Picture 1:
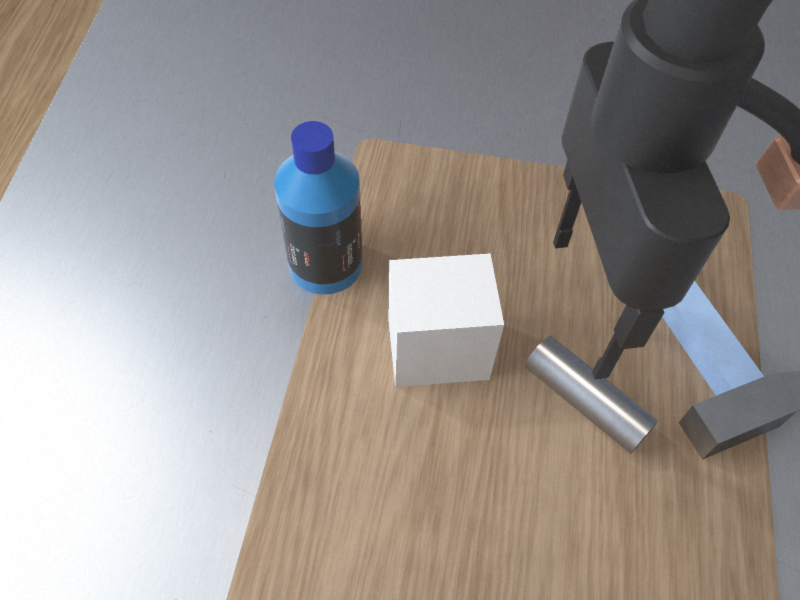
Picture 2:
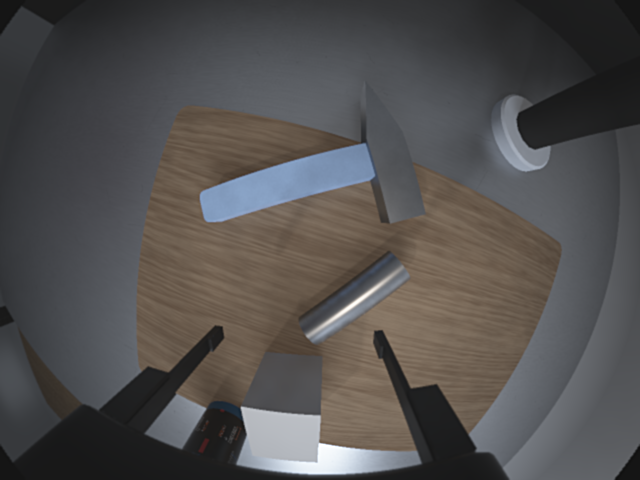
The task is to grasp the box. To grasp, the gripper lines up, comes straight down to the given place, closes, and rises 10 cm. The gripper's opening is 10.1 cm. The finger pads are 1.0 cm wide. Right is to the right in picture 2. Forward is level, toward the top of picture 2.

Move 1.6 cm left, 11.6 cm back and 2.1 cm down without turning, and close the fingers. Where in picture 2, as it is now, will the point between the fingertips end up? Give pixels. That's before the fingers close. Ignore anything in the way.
[286, 425]

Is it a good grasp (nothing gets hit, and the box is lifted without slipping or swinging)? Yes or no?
Yes

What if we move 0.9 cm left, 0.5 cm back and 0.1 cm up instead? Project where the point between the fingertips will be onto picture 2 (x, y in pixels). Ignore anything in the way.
[282, 344]

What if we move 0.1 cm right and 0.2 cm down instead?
[297, 336]

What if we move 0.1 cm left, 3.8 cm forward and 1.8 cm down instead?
[295, 275]

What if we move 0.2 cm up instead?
[295, 339]

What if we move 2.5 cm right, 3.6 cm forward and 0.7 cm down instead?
[334, 282]

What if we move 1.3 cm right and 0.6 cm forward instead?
[315, 330]

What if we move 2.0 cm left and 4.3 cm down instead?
[278, 311]

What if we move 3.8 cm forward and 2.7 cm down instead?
[299, 271]
